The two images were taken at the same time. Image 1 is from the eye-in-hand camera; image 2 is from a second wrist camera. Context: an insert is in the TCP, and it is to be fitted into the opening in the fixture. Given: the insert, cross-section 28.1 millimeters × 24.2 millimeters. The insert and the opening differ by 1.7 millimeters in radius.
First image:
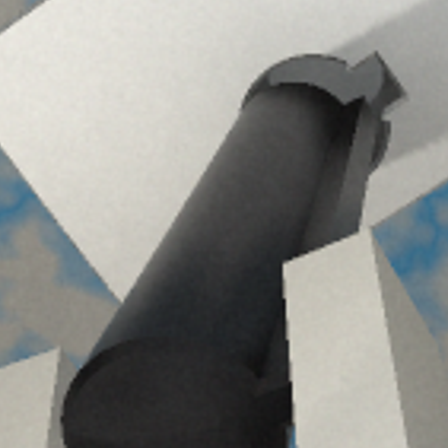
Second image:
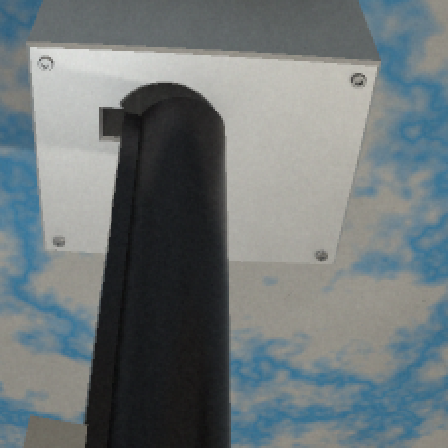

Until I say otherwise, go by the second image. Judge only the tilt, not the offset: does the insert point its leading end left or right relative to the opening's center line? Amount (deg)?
left, 1°
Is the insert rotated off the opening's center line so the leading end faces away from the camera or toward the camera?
toward
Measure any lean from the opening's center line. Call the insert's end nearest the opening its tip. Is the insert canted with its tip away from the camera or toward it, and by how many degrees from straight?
Tip toward the camera, 3°
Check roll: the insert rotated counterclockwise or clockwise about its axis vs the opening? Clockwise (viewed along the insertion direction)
clockwise
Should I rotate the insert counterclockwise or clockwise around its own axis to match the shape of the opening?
counterclockwise
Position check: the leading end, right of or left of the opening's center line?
right
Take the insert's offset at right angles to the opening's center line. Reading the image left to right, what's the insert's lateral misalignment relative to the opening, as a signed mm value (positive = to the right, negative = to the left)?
+4 mm
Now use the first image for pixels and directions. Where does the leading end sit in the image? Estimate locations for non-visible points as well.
(296, 140)
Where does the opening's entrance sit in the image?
(314, 127)
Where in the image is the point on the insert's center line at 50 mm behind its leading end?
(260, 227)
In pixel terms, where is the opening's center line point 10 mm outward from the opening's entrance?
(311, 143)
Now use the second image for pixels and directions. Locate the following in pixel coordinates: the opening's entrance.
(165, 127)
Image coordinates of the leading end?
(181, 129)
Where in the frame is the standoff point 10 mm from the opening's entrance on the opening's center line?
(164, 149)
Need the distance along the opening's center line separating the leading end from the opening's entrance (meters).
0.001 m
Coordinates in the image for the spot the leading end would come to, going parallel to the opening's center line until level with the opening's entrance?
(181, 128)
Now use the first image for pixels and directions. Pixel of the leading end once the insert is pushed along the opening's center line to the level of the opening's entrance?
(296, 139)
